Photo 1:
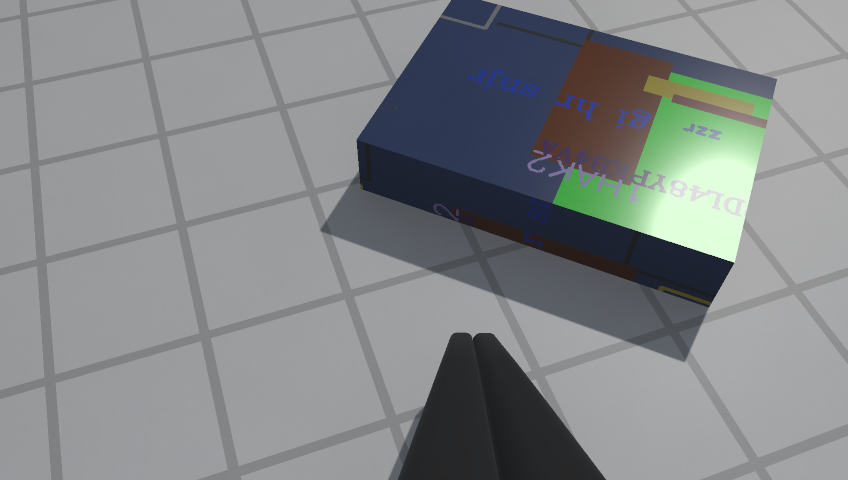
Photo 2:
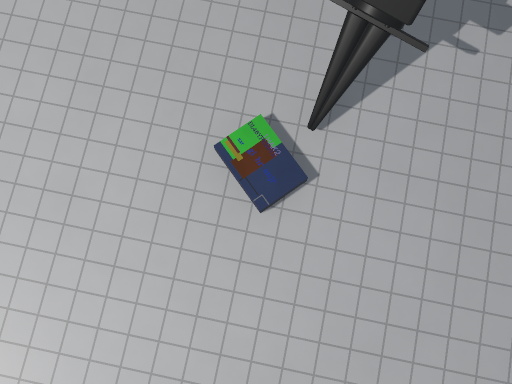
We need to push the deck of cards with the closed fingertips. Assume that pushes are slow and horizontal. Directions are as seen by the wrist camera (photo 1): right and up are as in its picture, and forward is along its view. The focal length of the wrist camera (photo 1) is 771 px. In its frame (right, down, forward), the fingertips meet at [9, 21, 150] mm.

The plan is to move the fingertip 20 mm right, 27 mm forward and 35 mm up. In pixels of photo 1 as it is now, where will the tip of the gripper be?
[551, 181]

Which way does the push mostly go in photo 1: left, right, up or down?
up

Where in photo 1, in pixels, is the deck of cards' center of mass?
[569, 133]

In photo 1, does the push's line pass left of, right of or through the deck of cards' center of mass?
Through it

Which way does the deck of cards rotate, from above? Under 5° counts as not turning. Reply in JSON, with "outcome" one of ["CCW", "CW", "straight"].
{"outcome": "straight"}

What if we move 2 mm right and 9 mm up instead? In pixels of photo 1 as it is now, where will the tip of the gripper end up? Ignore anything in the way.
[484, 304]

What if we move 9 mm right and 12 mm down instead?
[517, 410]
